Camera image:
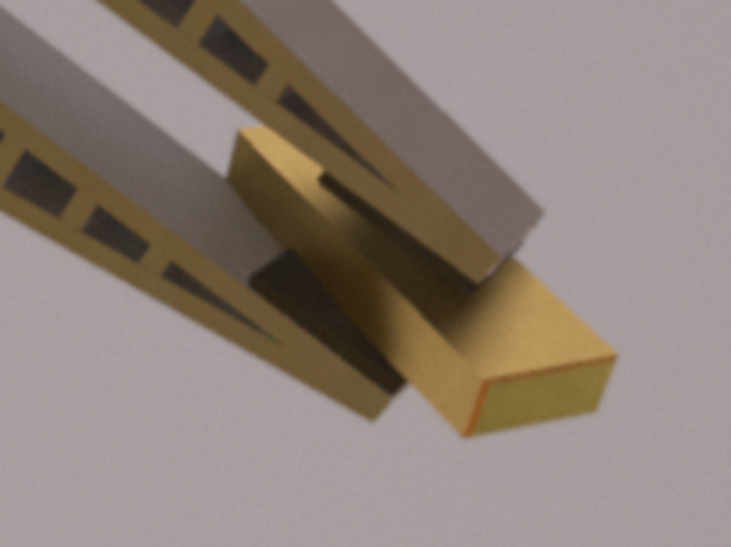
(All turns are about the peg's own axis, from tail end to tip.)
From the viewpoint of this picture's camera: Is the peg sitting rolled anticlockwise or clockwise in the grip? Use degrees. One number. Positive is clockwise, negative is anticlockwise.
-19.5
